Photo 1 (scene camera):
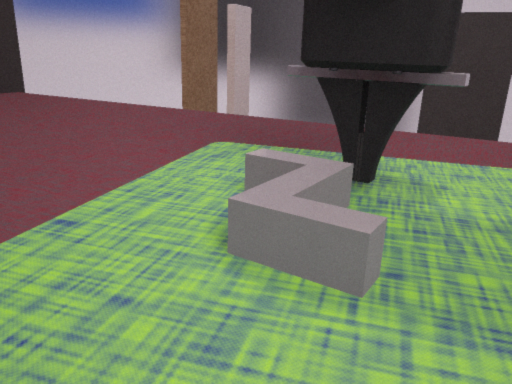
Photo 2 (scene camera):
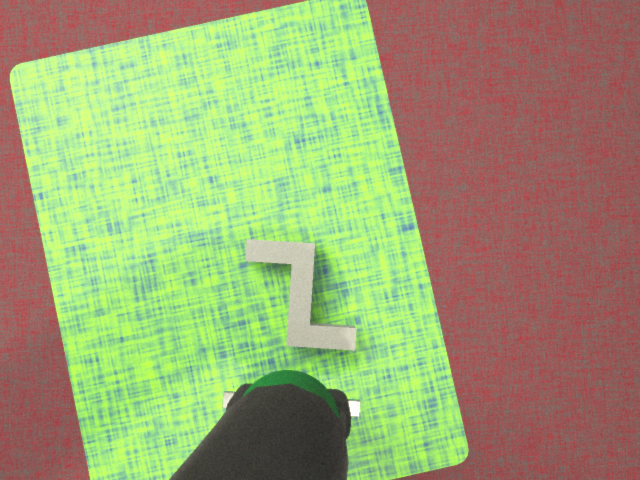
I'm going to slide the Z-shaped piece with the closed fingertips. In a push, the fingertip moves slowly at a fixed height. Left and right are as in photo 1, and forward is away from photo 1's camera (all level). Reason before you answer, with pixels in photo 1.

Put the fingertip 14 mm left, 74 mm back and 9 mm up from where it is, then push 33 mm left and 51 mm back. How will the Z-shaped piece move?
Center of mass: [298, 202]
Path: [367, 209] to [298, 265]
Looking along the push, its line passes 29 mm left of the center of mass.
Pushing on the left turns it clockwise.
Answer: It slides, and turns clockwise by about 15° (seen from above).
